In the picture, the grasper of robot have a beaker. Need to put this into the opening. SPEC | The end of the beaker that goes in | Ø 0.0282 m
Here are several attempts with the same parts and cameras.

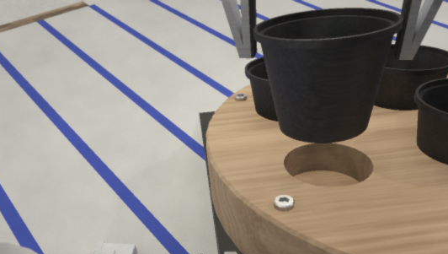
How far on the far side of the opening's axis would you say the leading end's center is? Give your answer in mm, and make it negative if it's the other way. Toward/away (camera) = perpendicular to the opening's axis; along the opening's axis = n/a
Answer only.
0.0
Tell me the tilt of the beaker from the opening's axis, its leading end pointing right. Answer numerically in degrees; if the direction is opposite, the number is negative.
3
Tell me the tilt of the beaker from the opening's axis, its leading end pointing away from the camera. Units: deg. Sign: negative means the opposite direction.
0
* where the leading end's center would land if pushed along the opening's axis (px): (319, 162)
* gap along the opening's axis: 14.6 mm

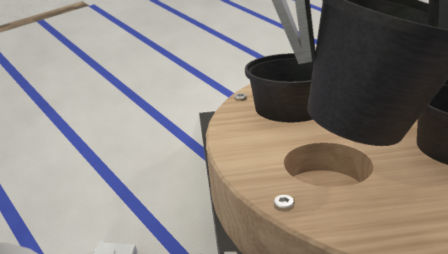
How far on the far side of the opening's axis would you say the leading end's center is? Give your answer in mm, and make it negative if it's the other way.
-10.5
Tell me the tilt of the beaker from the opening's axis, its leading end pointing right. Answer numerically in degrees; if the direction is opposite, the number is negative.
-14
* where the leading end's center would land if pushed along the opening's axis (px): (346, 181)
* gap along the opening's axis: 21.0 mm

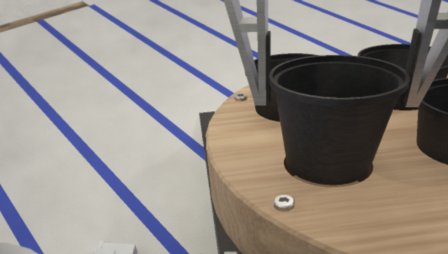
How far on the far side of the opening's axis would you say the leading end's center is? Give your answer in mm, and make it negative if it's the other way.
0.0
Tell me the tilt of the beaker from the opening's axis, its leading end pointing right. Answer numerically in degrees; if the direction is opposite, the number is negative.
0
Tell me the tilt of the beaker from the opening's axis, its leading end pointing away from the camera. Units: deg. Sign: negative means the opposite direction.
0
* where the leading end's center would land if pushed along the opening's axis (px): (327, 163)
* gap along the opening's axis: 0.1 mm

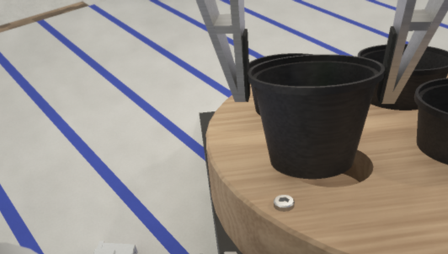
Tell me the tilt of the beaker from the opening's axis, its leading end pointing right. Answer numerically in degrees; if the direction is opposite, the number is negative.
2
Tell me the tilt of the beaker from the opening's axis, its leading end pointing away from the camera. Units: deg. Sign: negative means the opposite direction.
-4
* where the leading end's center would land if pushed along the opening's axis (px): (310, 162)
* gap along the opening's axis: 1.2 mm
